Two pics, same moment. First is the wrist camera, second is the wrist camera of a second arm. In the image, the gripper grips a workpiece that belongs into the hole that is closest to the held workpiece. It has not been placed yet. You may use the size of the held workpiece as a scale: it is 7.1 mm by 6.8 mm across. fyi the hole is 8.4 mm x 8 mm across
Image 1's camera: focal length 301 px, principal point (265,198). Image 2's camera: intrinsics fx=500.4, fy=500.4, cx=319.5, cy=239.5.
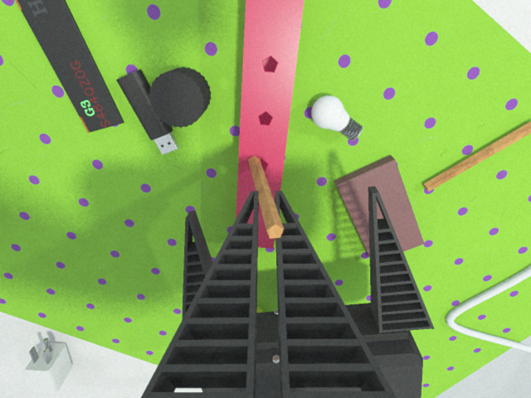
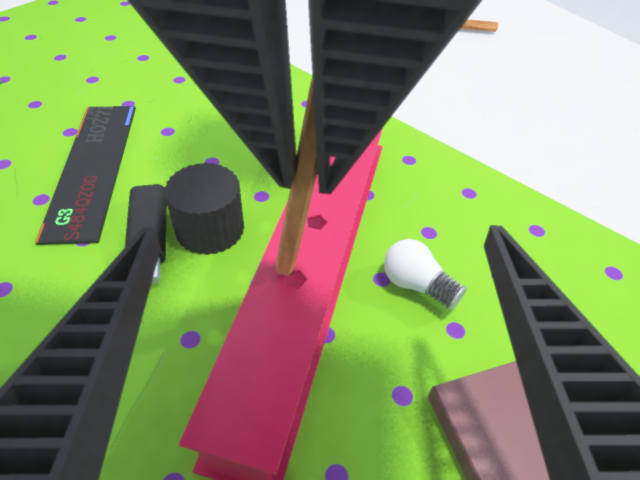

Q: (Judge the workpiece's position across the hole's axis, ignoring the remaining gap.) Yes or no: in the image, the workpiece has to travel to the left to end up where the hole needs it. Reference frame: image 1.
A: No
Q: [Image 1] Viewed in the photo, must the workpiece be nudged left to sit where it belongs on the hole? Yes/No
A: No
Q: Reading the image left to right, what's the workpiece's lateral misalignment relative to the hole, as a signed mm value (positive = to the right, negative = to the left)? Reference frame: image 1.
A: -5 mm
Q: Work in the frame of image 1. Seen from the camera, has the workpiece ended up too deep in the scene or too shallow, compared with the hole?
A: Too shallow
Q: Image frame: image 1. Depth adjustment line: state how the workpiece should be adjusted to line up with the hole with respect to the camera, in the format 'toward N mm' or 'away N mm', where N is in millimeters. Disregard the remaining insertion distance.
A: away 3 mm
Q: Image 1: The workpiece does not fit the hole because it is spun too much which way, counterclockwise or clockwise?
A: counterclockwise
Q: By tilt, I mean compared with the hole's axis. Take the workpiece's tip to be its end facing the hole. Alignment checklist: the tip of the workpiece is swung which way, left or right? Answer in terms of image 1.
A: left
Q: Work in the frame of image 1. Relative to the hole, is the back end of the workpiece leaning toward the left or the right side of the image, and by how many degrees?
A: Toward the right side, 8 degrees
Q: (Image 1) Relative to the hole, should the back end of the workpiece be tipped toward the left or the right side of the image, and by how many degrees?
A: Toward the left side, 8 degrees
